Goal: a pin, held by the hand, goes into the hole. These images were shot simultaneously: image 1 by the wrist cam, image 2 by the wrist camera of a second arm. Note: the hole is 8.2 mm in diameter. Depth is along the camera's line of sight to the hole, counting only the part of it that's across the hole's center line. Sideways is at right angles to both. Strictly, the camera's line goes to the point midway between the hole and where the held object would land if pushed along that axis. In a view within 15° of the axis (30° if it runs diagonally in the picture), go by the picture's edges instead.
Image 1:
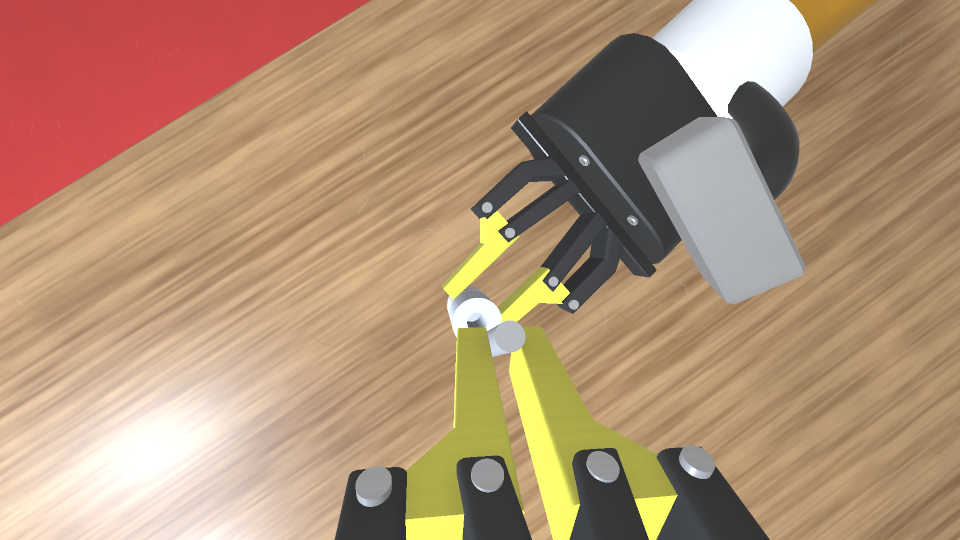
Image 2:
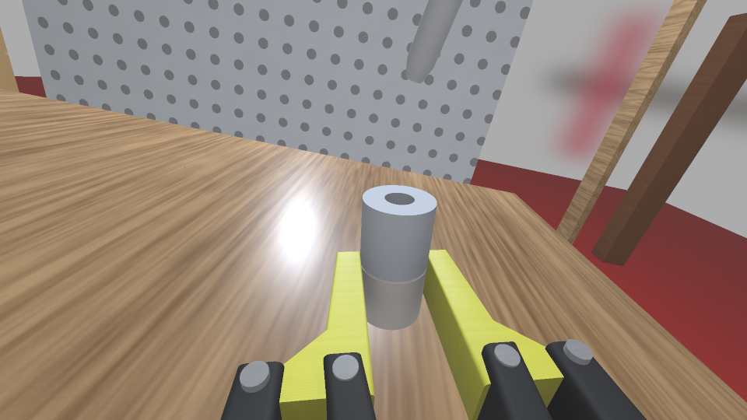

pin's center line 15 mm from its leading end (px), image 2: (442, 7)
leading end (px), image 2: (413, 79)
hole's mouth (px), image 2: (399, 198)
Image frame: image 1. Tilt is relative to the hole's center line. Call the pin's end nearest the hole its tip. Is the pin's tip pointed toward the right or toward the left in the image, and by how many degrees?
Toward the left, 11°
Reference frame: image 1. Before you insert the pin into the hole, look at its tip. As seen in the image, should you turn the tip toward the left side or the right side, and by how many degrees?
The right side, 11 degrees
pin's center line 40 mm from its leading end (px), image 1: (507, 337)
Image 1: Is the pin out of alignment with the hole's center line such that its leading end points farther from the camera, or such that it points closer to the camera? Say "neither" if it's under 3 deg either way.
farther
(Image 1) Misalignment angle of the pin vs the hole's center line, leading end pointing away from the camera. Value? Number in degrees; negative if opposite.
18
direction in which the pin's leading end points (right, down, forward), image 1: [-0.18, 0.28, 0.94]
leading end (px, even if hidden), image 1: (478, 349)
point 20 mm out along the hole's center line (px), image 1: (484, 336)
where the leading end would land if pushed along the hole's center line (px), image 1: (468, 326)
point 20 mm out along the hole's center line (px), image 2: (407, 122)
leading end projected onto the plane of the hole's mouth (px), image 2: (402, 193)
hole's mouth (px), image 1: (477, 322)
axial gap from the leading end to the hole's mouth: 30 mm
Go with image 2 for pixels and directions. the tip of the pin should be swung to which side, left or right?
right
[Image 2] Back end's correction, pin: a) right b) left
b
